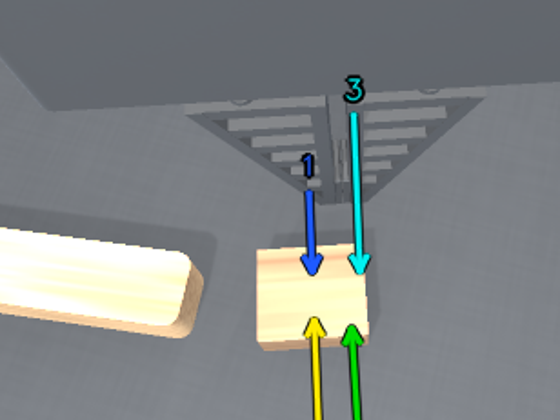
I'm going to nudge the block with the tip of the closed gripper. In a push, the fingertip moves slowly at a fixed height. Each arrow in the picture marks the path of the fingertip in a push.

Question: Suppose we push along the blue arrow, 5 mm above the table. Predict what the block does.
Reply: It slides along with almost no turn.
